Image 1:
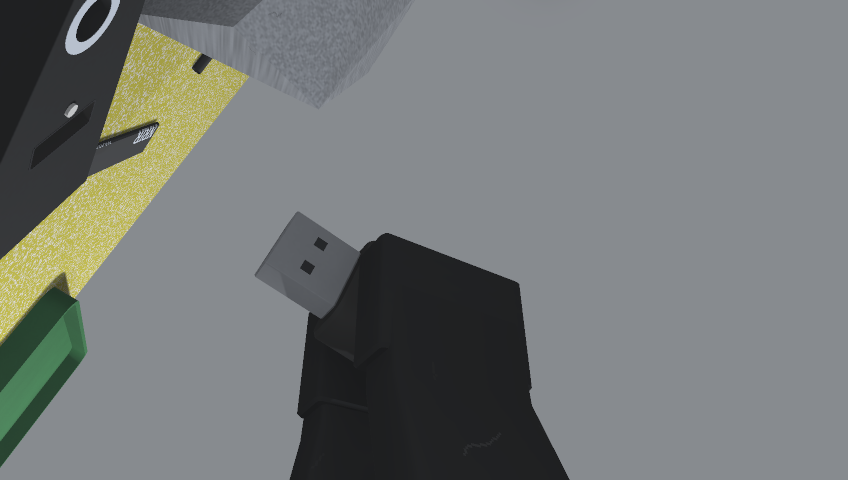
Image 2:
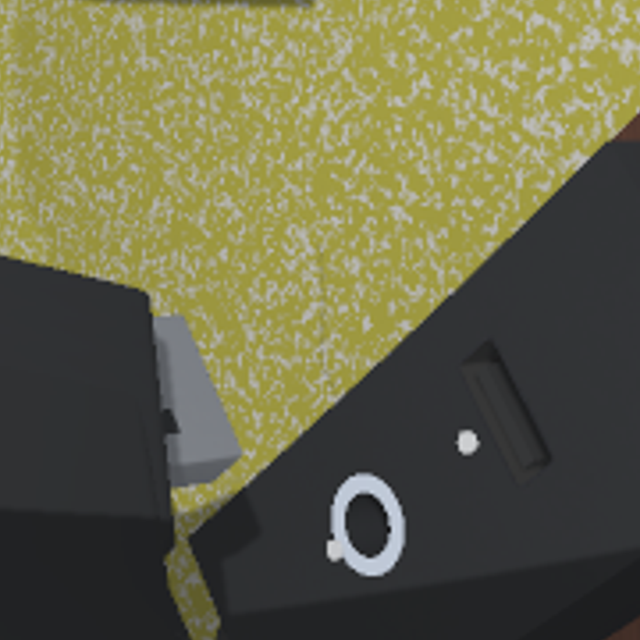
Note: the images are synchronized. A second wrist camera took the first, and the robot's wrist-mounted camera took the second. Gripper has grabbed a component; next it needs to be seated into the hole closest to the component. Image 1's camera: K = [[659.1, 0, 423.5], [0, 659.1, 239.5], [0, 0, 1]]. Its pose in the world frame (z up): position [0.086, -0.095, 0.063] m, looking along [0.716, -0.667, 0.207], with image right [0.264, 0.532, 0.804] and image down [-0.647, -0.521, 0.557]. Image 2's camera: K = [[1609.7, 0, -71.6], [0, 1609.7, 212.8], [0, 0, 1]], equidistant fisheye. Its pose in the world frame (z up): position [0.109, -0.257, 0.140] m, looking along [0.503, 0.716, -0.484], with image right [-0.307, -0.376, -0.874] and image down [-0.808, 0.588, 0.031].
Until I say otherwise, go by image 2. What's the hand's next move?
Shift the component 4.7 mm down in the image and 1.7 mm towards the camera. Then guide it straight in.
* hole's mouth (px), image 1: [63, 134]
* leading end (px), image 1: [276, 242]
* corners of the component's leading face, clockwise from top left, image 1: [298, 209], [264, 261], [253, 276], [286, 225]
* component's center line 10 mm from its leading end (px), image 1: [331, 278]
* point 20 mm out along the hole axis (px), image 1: [193, 218]
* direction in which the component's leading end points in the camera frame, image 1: [-0.80, -0.56, -0.21]
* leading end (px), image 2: [199, 397]
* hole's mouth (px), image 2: [505, 411]
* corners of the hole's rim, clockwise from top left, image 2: [458, 365], [490, 336], [554, 460], [519, 487]
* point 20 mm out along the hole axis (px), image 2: [336, 440]
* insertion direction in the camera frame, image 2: [0.87, -0.03, 0.48]
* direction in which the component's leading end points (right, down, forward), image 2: [0.87, -0.03, 0.48]
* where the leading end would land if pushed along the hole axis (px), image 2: [483, 360]
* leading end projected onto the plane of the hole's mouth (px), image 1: [85, 117]
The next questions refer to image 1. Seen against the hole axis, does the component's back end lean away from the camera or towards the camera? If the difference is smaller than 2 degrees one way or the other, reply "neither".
neither
